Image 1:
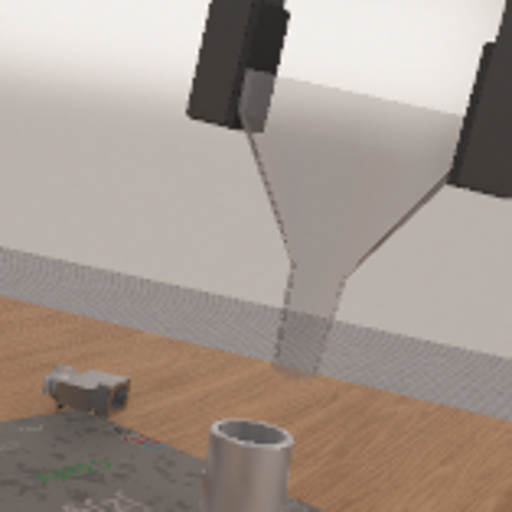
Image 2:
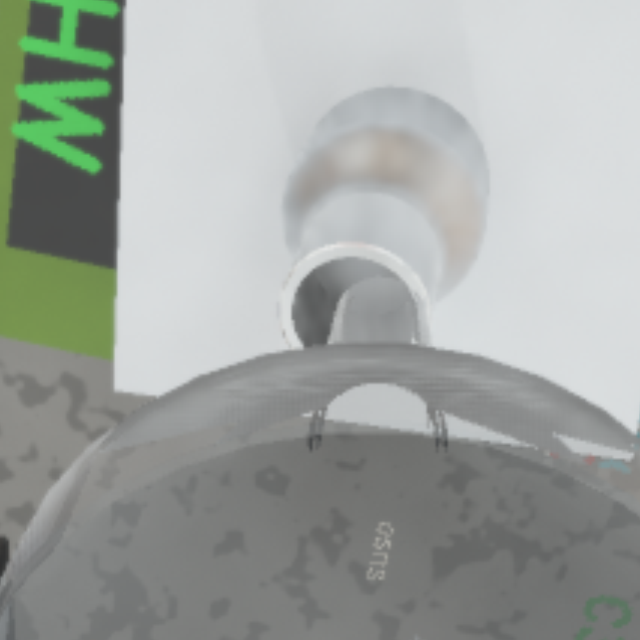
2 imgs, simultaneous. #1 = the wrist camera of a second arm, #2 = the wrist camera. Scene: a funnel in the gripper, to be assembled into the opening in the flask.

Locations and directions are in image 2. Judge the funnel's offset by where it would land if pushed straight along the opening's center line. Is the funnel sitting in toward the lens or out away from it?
in
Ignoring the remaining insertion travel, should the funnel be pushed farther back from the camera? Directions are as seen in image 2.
Yes.
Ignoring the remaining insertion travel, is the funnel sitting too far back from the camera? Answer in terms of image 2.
No.
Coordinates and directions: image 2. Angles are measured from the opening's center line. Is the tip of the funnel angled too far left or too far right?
Too far left
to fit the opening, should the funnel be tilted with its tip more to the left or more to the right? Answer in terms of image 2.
right
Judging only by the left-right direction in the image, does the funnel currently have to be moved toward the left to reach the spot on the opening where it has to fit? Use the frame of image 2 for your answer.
Yes
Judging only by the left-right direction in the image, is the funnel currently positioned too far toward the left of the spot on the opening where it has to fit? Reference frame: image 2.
No
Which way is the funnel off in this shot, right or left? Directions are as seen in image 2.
It's off to the right.
